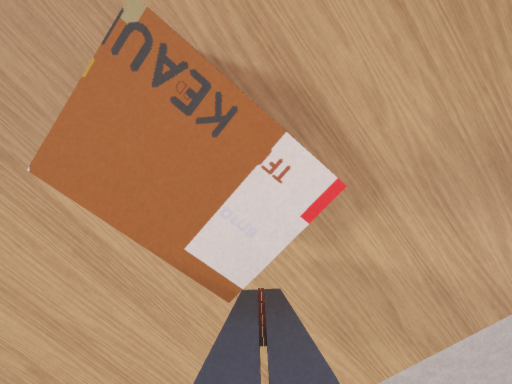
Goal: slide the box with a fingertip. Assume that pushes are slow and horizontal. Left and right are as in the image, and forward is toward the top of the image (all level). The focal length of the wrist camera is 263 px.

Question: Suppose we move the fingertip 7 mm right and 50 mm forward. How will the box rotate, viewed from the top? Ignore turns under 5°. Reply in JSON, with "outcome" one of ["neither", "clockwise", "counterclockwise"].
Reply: {"outcome": "counterclockwise"}

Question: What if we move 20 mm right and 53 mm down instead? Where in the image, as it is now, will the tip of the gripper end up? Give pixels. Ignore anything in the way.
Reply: [287, 240]

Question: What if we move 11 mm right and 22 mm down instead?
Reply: [278, 267]
